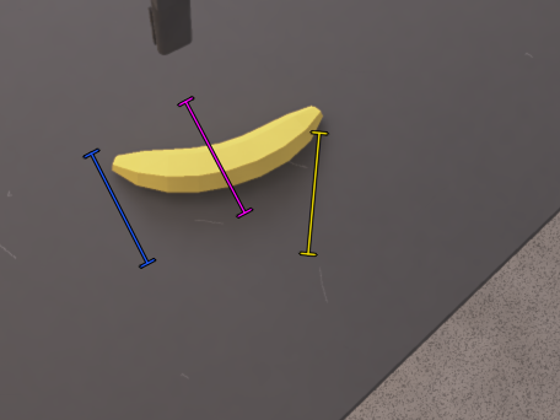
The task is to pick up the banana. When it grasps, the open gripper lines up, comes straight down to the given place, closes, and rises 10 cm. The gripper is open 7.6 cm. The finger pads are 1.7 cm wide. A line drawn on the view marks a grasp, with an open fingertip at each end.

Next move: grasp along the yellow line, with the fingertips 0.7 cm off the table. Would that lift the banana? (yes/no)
no
